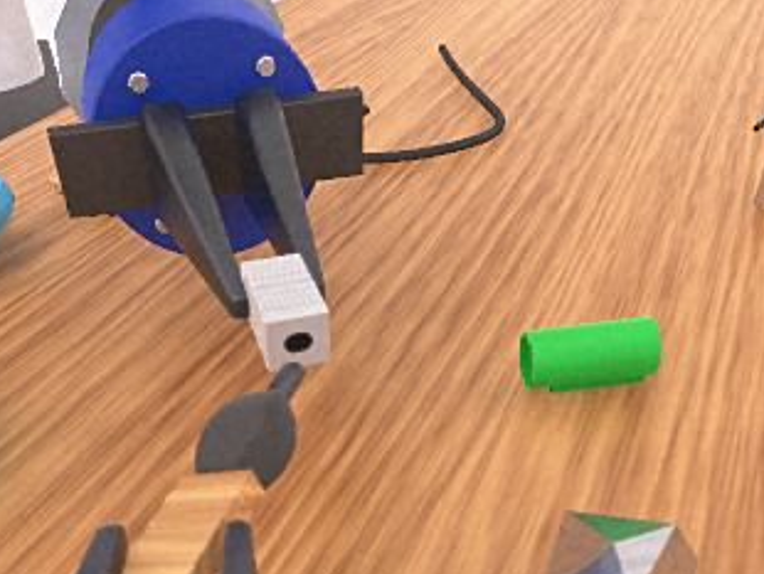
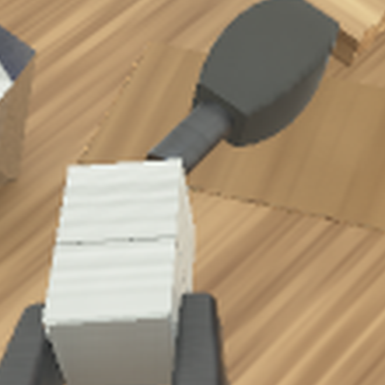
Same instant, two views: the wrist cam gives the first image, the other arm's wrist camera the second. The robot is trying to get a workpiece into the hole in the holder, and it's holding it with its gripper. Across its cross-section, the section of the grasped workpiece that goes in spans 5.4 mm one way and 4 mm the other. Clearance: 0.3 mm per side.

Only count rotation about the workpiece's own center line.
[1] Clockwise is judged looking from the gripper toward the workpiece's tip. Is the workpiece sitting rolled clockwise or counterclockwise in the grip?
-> counterclockwise

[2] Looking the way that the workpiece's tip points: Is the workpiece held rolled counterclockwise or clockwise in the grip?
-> counterclockwise
